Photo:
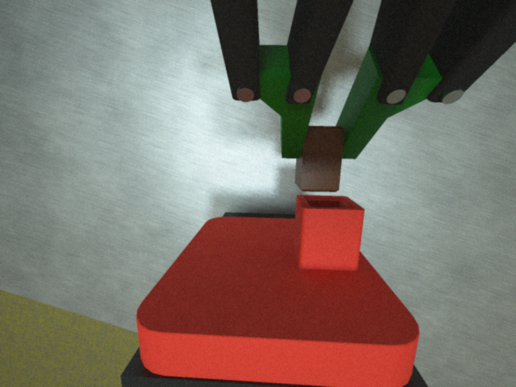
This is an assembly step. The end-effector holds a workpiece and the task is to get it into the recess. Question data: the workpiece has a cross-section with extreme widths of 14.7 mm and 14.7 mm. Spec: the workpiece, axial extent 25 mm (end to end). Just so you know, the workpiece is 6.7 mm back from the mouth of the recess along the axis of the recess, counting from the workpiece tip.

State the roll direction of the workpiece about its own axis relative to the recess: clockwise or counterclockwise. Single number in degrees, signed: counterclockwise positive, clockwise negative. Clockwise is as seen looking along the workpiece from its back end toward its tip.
+3
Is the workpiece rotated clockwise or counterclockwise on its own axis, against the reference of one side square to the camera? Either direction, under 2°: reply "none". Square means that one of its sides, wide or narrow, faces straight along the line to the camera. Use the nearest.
Counterclockwise
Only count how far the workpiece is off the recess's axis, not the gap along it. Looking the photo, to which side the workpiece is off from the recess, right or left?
Left
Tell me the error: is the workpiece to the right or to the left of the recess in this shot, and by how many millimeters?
To the left, 5.3 millimeters
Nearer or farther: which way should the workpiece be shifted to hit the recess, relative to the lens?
Farther
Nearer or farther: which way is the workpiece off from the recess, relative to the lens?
Nearer
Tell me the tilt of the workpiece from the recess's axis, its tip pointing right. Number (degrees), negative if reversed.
0
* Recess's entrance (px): [327, 201]
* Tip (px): [315, 188]
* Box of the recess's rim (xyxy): [306, 196, 350, 206]
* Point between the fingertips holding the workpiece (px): [317, 144]
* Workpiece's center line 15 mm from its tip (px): [317, 151]
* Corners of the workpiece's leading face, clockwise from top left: [297, 185], [326, 186], [335, 192], [302, 191]
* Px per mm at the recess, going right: 2.4
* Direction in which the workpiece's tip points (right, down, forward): [-0.02, 0.98, 0.22]
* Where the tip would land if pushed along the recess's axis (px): [314, 204]
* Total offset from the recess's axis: 8.4 mm
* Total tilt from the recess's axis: 0°
